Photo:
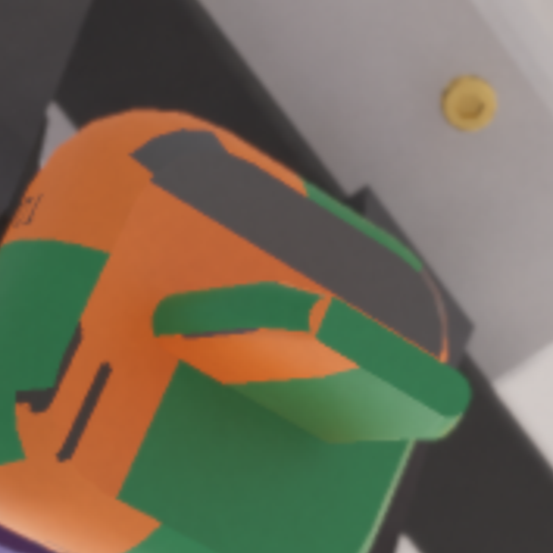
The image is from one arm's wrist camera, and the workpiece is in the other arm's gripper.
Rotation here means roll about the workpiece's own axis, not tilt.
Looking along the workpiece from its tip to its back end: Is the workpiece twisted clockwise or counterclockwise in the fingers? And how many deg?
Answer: 20° counterclockwise
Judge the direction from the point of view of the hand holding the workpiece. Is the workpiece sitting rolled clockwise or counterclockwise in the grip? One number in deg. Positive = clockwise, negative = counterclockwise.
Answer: 20
